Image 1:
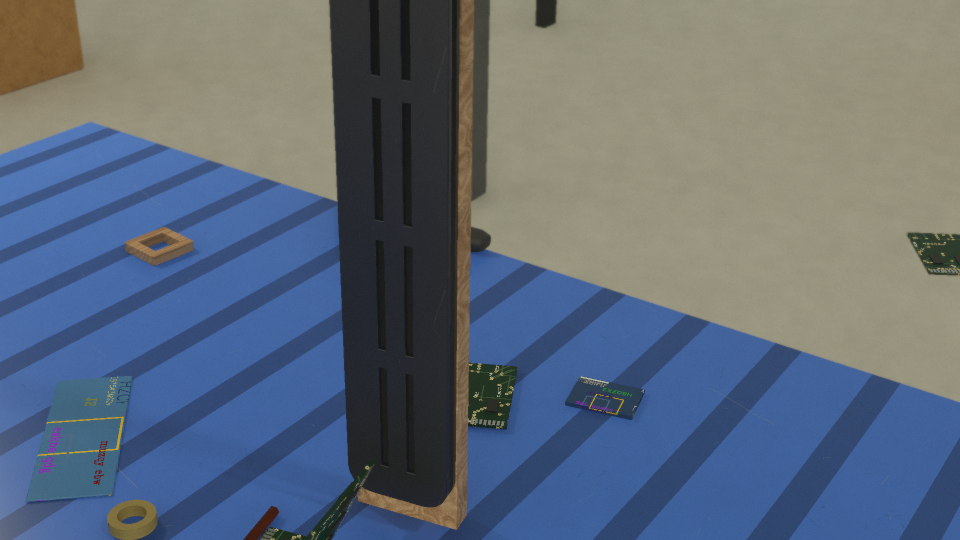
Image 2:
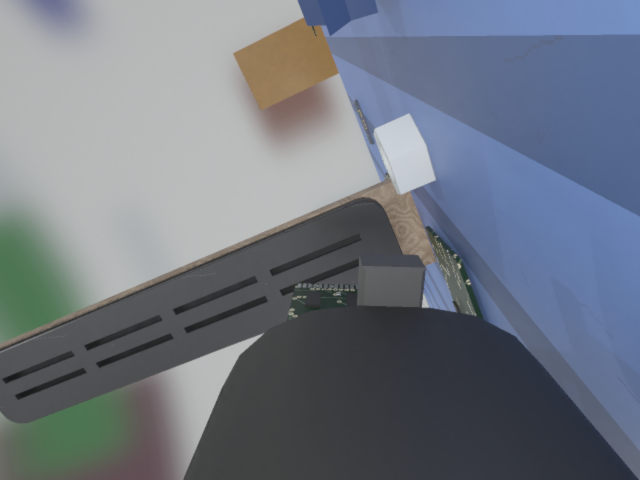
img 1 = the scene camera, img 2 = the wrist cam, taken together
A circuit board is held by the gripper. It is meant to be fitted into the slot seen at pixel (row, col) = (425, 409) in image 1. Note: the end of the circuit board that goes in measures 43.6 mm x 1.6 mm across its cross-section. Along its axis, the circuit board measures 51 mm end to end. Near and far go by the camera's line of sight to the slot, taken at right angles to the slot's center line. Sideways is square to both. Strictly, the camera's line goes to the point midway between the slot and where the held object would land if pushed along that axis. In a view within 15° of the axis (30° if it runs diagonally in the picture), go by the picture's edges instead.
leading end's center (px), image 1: (353, 497)
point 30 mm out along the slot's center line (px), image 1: (373, 468)
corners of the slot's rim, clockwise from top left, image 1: (405, 373), (413, 375), (414, 474), (406, 472)
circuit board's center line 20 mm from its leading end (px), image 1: (326, 530)
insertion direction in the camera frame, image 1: [0.39, -0.43, 0.82]
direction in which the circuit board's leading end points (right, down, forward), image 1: [0.39, -0.43, 0.82]
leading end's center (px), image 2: (352, 286)
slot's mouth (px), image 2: (314, 255)
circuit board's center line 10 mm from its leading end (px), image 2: (353, 297)
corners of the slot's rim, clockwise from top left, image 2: (269, 270), (358, 234), (361, 240), (272, 276)
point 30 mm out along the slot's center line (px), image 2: (310, 280)
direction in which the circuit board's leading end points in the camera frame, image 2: [0.04, -0.29, 0.96]
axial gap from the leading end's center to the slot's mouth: 32 mm
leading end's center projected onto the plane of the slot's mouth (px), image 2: (349, 258)
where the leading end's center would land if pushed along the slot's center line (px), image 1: (392, 450)
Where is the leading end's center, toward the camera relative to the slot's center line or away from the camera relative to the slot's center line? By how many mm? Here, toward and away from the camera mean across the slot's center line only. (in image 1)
away, 16 mm
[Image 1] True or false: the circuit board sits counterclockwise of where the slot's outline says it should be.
False.
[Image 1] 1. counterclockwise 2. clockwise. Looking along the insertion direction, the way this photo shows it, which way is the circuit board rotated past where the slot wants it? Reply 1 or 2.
2
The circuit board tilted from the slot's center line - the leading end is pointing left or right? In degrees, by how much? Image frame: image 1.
0.0 degrees
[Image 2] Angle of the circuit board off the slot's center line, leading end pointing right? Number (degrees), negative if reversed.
0.0
